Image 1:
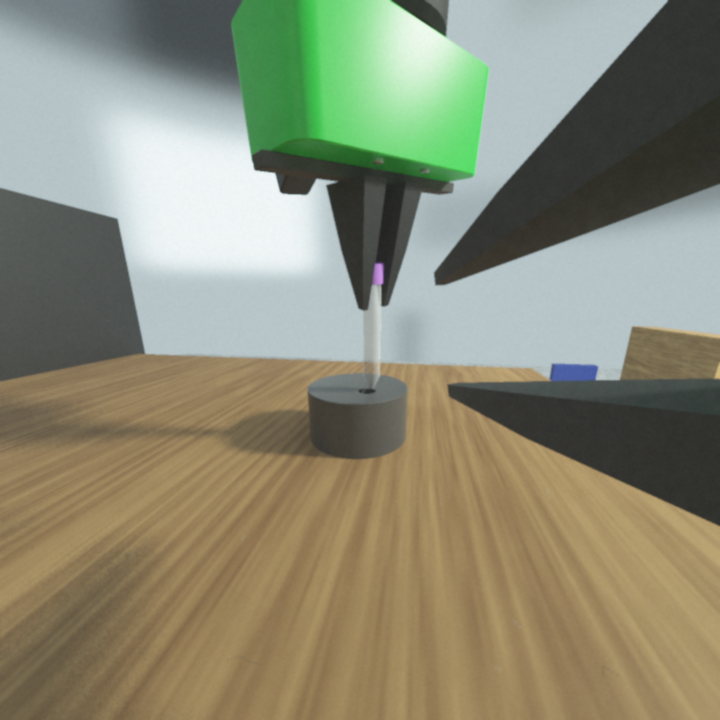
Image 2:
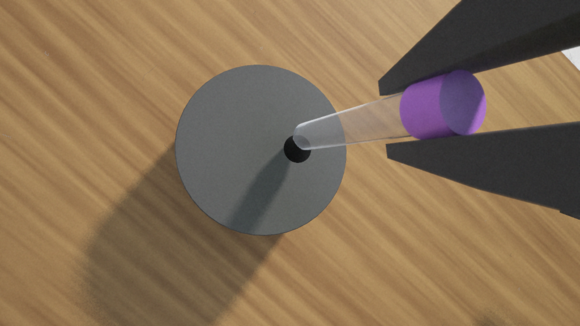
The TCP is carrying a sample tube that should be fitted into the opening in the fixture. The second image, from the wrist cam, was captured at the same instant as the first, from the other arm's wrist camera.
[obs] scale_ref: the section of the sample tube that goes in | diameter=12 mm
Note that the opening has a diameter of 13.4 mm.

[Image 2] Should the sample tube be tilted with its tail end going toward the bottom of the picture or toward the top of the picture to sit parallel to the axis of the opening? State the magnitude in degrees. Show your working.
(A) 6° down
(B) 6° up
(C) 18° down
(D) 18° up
Leading end at (295, 138)
50 mm back along its center line: (357, 125)
If it were straight, that would be at (334, 108)
The difference has a component of 14.2 px toward the bottom of the picture
At about 2.98 px/mm, that's 14.2 / 2.98 = 4.8 mm
Its tail end leans asin(4.8 / 50) = 6° that way, so its leading end points toward the top of the picture
=> B

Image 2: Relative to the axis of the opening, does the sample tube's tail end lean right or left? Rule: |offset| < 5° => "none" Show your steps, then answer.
Leading end at (295, 138)
50 mm back along its center line: (357, 125)
If it were straight, that would be at (334, 108)
The difference has a component of 23.6 px right
At about 2.86 px/mm, that's 23.6 / 2.86 = 8.3 mm
Its tail end leans asin(8.3 / 50) = 10° that way, so its leading end points left
=> right

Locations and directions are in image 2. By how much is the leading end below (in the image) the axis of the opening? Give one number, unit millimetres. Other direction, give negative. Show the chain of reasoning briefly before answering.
Leading end at (295, 138), opening at (297, 148)
Gap along the axis ≈ 1.3 mm
Pushed straight in, it lands at (295, 139)
Its miss has a component of 9.6 px toward the top of the picture
Scale that way ≈ 2.09 px/mm
Offset = 9.6 / 2.09 = 4.6 mm
=> -4.6

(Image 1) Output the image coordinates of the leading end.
(371, 387)

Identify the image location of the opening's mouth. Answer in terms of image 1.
(367, 391)

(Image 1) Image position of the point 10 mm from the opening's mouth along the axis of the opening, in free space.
(366, 378)

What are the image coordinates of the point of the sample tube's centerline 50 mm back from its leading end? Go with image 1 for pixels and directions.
(371, 325)

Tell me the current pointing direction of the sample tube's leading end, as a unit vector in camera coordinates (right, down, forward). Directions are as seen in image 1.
[0.01, 0.90, 0.43]

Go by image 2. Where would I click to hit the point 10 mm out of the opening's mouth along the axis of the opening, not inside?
(303, 145)

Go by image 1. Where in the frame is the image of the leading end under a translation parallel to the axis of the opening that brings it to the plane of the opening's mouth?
(371, 389)
